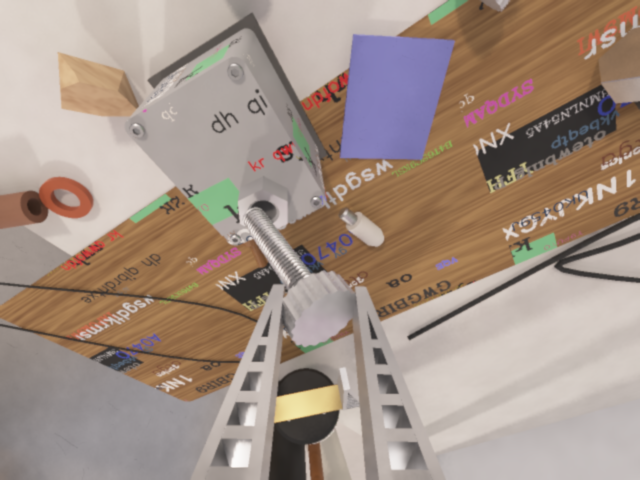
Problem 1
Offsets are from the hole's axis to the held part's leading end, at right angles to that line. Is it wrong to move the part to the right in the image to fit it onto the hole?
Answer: No
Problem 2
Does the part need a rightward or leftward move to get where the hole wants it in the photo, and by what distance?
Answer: Rightward, 4.8 mm
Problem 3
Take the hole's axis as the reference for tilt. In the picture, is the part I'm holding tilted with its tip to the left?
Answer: Yes
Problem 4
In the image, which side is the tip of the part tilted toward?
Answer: Left
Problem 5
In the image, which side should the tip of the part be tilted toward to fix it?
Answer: Right
